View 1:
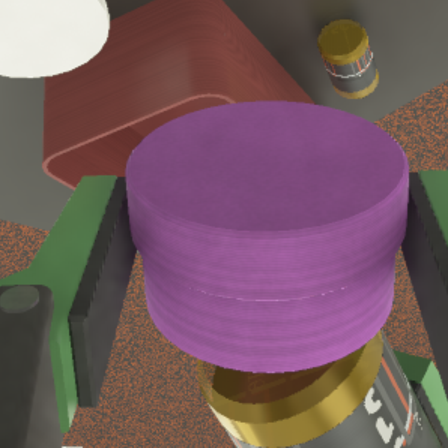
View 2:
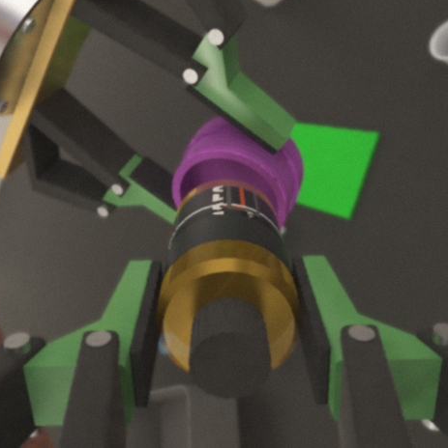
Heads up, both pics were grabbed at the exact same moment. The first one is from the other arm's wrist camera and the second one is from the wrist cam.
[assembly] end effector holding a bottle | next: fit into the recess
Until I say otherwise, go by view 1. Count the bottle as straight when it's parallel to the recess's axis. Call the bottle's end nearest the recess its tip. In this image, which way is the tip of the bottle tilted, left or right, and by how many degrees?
Left, 23 degrees
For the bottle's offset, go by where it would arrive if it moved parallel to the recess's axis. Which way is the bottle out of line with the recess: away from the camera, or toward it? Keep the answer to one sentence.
It is out of line away from the camera.
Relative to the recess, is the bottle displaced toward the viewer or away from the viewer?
Away from the viewer
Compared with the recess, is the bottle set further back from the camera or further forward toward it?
Further back
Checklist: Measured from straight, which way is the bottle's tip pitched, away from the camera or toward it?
The tip is pitched 6° toward the camera.
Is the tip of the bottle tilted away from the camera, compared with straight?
No
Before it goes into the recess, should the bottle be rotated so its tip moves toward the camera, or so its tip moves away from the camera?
It should be rotated so its tip moves away from the camera.
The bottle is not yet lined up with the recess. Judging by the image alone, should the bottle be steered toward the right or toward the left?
Toward the left
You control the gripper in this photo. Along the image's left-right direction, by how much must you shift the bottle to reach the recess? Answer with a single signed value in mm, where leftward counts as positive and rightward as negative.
+1 mm
